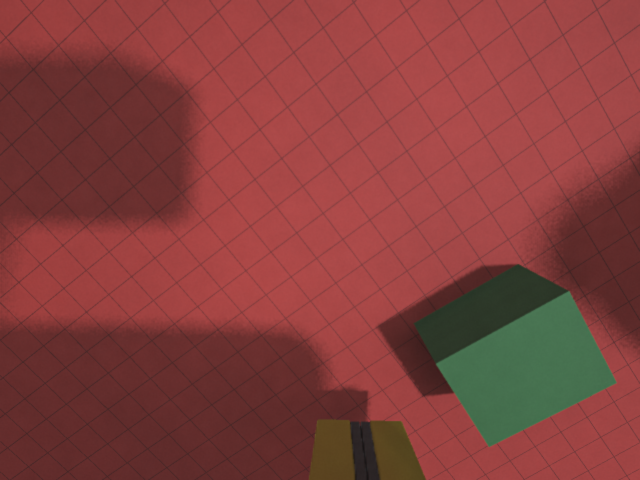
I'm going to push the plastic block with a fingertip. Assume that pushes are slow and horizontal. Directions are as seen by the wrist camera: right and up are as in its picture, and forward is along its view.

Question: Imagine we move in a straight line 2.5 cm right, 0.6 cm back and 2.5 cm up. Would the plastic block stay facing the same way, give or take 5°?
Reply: No.

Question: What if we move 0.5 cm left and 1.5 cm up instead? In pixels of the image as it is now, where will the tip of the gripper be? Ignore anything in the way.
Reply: (340, 377)
